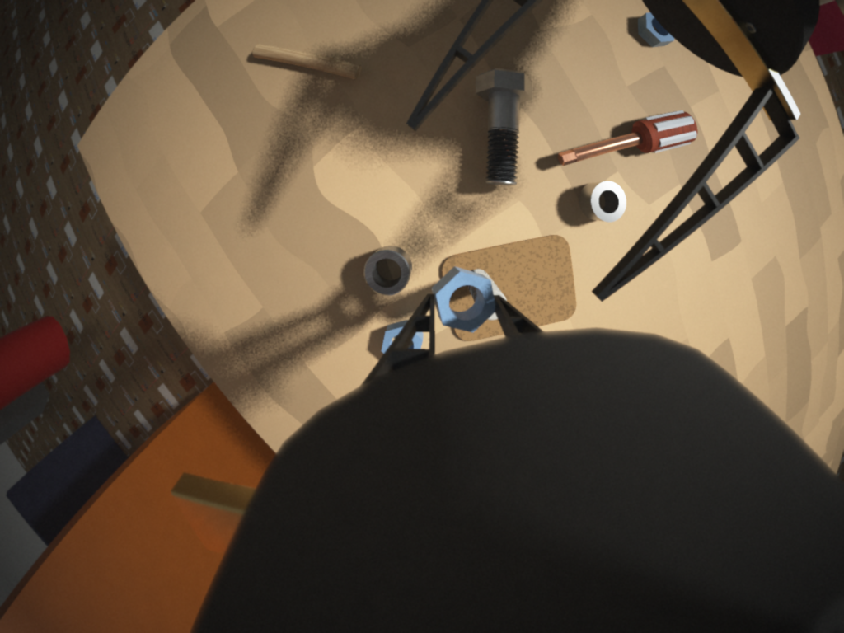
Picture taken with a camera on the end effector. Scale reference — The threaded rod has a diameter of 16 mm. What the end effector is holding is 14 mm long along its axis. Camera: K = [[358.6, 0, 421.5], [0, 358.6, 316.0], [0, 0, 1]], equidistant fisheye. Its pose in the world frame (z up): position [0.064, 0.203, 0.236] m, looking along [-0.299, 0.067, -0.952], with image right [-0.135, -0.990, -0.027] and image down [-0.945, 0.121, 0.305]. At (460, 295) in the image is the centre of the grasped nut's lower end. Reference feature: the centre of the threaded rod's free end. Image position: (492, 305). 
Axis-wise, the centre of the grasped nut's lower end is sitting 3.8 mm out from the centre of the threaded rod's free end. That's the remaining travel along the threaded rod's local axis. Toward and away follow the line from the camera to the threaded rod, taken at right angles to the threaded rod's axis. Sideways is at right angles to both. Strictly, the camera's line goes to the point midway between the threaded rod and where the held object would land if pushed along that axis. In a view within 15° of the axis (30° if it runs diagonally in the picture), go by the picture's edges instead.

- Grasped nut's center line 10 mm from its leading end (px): (465, 300)
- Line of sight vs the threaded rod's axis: 19°
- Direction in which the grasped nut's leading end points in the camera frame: [-0.11, -0.30, 0.95]
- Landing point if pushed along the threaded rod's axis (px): (459, 293)
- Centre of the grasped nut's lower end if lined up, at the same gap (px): (493, 308)
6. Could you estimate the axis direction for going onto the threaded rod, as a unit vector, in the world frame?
[0.00, 0.00, -1.00]
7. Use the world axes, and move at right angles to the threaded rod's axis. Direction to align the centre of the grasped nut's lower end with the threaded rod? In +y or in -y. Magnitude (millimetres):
-y, 15.8 mm
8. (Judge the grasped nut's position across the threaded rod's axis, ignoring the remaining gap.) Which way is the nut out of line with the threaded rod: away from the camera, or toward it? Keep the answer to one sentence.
It is out of line toward the camera.
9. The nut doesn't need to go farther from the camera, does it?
Yes, it does.
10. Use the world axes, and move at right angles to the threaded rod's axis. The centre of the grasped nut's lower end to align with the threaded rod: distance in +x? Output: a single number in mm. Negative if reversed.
-8.4
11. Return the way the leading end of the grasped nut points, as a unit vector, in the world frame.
[0.02, 0.14, -0.99]
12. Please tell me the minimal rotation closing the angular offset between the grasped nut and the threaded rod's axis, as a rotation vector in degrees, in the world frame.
[-8, 1, 0]
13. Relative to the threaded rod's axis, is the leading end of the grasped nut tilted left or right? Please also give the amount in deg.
Left, 7°
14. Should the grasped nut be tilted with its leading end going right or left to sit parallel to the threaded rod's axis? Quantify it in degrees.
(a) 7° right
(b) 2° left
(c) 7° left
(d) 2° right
a
